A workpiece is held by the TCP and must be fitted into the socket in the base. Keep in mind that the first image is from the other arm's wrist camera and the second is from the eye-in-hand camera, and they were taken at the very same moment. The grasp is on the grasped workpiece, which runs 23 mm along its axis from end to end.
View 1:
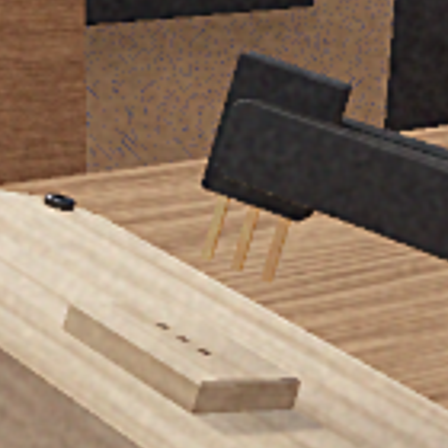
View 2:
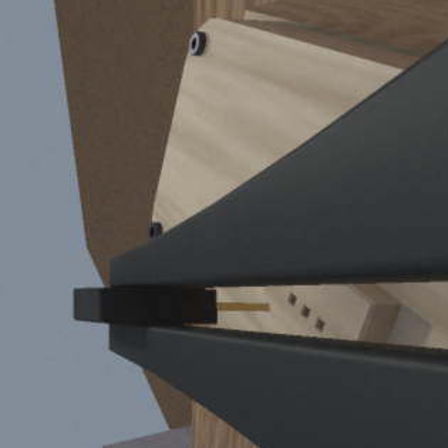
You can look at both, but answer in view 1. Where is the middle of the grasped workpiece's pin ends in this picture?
[236, 269]
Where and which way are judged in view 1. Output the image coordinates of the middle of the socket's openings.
[185, 339]
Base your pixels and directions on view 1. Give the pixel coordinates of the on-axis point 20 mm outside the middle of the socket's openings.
[239, 163]
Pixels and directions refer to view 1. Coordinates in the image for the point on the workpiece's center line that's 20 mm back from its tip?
[289, 91]
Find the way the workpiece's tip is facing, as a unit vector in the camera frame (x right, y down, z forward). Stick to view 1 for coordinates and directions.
[-0.30, 0.94, 0.17]
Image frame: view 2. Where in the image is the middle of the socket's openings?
[305, 312]
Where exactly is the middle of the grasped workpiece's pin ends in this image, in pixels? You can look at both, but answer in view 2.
[252, 306]
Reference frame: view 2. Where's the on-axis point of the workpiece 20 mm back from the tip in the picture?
[104, 304]
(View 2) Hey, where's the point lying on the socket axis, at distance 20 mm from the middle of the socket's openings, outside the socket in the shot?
[161, 305]
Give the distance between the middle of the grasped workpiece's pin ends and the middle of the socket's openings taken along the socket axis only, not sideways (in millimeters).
9 mm
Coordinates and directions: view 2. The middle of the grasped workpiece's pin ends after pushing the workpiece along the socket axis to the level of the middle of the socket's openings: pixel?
[319, 309]
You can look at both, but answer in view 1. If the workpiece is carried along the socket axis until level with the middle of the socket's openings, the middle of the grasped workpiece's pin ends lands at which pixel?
[211, 348]
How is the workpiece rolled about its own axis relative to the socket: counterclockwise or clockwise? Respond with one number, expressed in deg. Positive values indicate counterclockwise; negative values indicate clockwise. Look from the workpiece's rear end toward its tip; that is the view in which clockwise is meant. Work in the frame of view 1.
29
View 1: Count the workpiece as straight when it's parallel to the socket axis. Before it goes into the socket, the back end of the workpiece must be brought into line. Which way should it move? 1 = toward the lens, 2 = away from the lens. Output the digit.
2
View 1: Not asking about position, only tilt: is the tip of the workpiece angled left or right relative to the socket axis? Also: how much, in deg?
0°
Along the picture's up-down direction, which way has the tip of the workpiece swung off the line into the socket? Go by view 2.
Upward
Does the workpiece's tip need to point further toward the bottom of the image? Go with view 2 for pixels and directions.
Yes
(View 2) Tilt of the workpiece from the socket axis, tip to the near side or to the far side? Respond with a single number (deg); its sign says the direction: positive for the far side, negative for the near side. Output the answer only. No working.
0
